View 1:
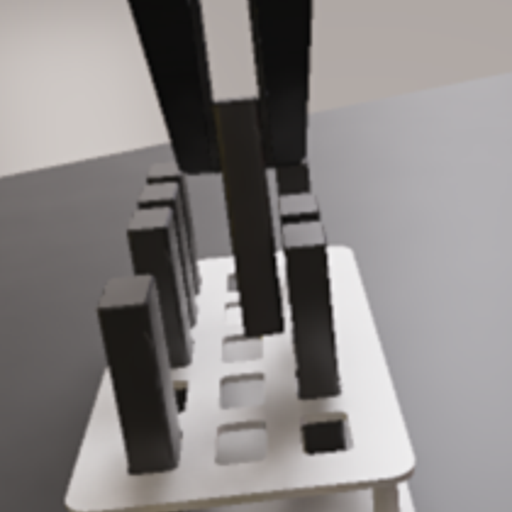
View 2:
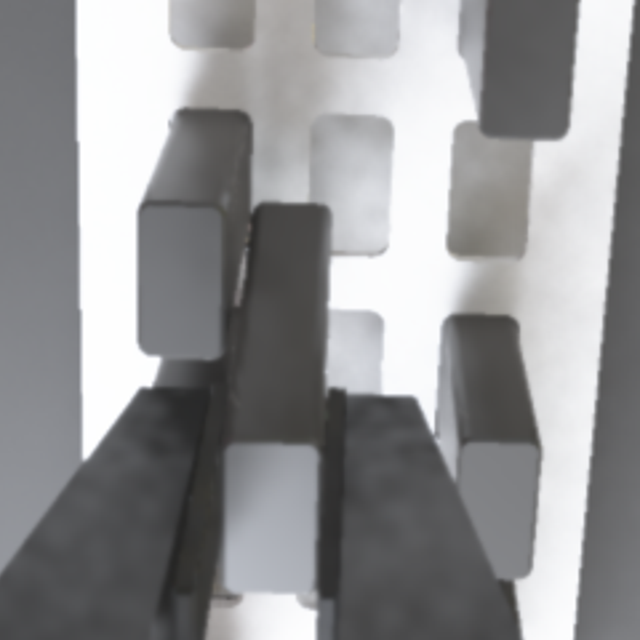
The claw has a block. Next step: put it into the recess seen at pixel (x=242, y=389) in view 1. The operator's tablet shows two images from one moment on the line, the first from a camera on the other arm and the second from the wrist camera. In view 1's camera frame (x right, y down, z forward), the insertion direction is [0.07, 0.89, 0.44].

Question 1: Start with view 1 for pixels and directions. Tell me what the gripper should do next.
Swing the block's back end 7° toward the viewer, pivoting on its tip. Shift the block 6.4 mm to the left and 5.8 mm toward the viewer. Then push it straight in.
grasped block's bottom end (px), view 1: (264, 327)
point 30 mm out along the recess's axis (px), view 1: (222, 251)
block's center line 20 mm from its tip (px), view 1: (252, 232)
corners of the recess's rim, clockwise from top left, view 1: (220, 375), (264, 371), (265, 404), (218, 410)
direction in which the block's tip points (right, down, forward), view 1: [0.09, 0.94, 0.33]
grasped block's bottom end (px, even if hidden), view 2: (291, 267)
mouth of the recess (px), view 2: (350, 186)
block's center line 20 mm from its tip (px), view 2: (283, 361)
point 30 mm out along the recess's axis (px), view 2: (347, 281)
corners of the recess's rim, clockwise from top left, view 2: (311, 112), (395, 116), (388, 258), (306, 255)
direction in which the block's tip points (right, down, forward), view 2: [-0.03, -0.44, 0.90]
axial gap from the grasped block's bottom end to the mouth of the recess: 11.0 mm
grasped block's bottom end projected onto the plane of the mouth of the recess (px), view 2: (295, 234)
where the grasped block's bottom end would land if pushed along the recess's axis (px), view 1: (270, 375)
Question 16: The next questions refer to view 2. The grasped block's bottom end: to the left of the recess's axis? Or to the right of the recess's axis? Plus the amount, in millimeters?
5.9 mm left
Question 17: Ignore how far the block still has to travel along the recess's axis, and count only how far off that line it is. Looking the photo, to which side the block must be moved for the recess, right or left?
Right
